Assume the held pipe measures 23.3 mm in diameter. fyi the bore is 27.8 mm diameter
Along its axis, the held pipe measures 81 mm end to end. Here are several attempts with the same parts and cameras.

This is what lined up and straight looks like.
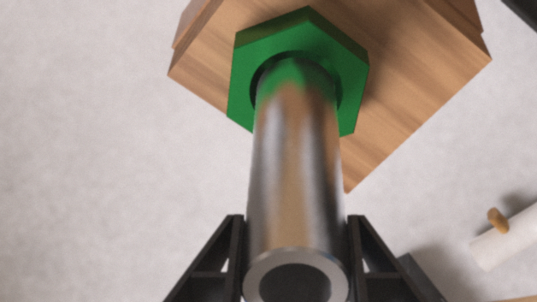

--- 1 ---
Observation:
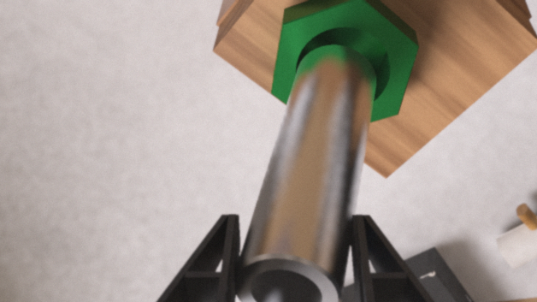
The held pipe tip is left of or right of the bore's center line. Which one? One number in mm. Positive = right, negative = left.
-2.1
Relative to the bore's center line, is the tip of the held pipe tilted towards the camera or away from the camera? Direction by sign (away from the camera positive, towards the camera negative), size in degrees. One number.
-4
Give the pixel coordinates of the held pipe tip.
(336, 80)

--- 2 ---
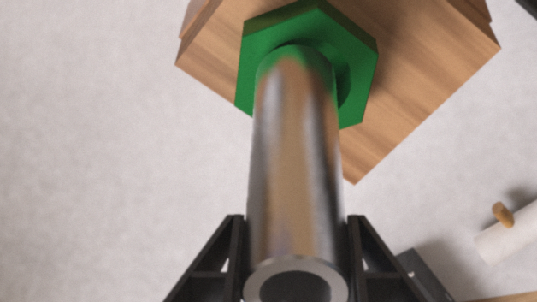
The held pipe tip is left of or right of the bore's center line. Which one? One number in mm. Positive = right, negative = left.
-2.6
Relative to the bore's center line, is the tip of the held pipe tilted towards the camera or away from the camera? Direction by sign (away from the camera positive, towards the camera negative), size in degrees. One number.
-4
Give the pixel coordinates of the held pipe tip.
(295, 80)

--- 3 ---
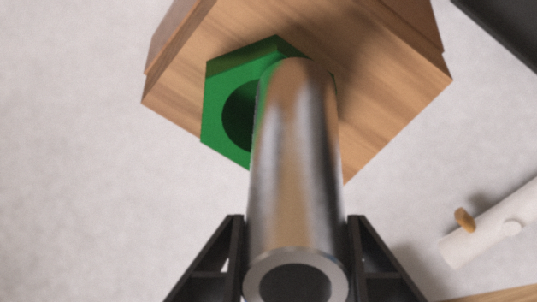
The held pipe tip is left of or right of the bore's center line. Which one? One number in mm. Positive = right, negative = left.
9.3
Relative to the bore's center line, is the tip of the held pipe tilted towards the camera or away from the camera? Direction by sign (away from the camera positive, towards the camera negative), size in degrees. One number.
1
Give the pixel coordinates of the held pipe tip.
(296, 93)

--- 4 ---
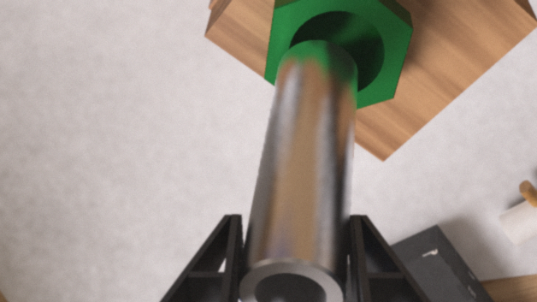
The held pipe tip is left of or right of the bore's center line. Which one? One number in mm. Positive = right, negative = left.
-5.4
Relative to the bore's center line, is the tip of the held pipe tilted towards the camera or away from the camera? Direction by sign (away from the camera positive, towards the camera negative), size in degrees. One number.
-4
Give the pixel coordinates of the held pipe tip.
(317, 75)

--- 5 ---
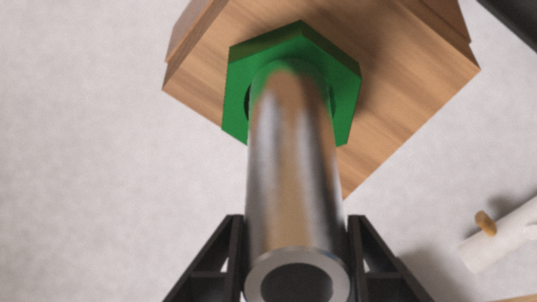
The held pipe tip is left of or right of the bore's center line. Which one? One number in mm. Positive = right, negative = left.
-0.1
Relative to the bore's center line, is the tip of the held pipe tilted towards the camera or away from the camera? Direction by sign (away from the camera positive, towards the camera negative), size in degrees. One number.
0
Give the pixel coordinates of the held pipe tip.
(289, 93)

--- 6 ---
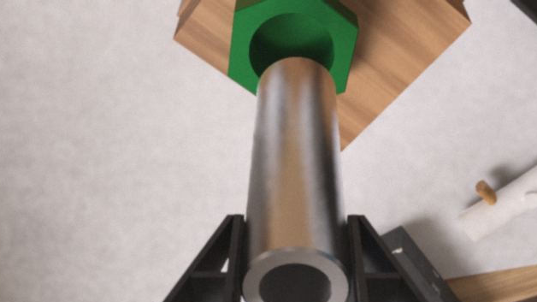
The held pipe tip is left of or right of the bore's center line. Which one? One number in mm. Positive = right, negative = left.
1.5
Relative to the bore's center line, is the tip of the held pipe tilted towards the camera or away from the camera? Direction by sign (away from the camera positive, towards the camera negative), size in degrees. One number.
0
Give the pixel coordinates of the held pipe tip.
(296, 93)

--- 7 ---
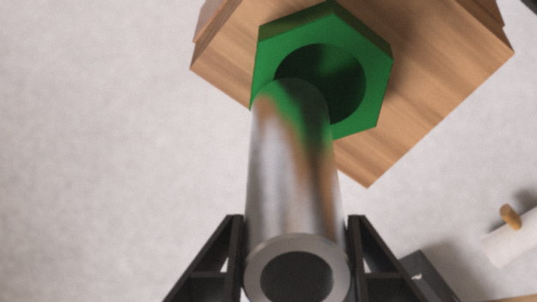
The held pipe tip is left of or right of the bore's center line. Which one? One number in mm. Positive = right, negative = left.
-9.1
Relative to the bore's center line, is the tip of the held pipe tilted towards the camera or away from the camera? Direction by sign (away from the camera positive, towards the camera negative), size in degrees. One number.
6
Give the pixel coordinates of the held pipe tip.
(289, 114)
